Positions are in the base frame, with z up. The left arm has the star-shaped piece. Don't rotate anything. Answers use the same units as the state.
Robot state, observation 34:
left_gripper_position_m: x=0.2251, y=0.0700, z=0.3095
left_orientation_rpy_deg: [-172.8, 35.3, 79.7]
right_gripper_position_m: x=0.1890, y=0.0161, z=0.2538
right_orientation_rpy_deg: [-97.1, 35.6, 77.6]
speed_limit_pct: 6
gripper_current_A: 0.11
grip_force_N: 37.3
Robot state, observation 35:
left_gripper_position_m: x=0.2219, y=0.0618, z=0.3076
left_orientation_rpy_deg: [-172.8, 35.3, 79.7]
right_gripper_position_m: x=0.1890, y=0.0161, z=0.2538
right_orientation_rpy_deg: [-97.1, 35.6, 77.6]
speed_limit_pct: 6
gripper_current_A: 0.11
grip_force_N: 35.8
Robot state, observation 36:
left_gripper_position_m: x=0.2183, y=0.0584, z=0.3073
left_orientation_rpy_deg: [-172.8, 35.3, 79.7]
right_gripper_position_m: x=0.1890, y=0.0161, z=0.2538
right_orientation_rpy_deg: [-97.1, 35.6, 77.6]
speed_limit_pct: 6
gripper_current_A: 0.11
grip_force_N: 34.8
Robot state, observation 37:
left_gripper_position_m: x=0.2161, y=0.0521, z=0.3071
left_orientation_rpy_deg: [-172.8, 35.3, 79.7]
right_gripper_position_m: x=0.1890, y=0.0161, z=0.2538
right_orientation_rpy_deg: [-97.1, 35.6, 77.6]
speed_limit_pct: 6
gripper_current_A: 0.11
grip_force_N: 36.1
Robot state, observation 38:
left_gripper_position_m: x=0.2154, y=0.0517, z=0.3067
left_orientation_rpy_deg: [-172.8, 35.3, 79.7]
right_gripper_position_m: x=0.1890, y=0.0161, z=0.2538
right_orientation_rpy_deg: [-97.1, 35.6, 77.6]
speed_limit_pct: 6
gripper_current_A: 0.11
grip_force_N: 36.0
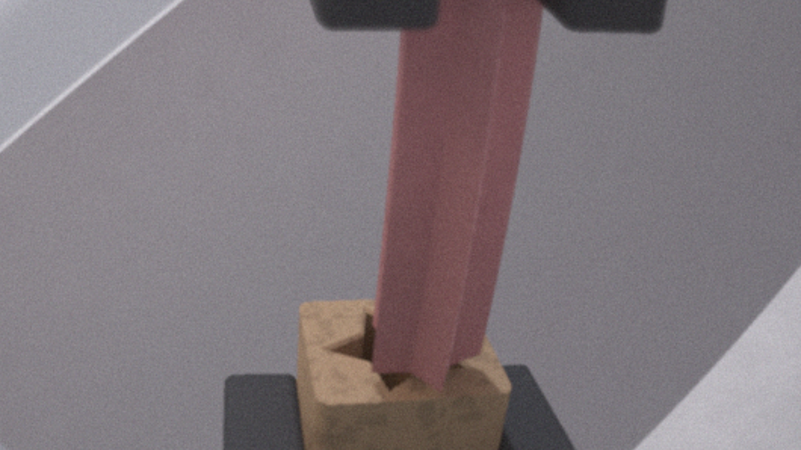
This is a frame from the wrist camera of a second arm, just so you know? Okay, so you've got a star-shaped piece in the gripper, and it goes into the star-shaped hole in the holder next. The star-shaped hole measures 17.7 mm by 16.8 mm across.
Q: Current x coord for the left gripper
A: 0.2154
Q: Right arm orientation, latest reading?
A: [-97.1, 35.6, 77.6]
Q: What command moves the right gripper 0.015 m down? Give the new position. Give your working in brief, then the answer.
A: Now at x=0.1890, y=0.0161, z=0.2538
Move by x=0.0000, y=0.0000, z=-0.0150
x: 0.1890 + 0.0000 = 0.1890
y: 0.0161 + 0.0000 = 0.0161
z: 0.2538 - 0.0150 = 0.2388
Answer: x=0.1890, y=0.0161, z=0.2388
